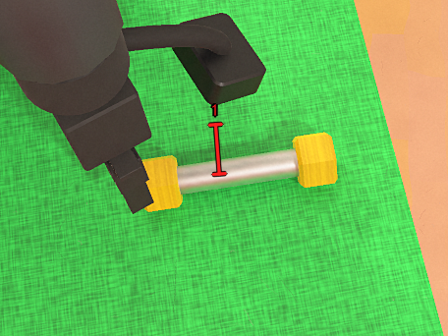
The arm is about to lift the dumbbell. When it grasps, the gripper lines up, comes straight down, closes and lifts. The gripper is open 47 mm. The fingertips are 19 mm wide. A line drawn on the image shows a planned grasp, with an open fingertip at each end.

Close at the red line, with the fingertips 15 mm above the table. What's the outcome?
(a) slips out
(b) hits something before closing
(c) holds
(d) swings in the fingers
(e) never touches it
b
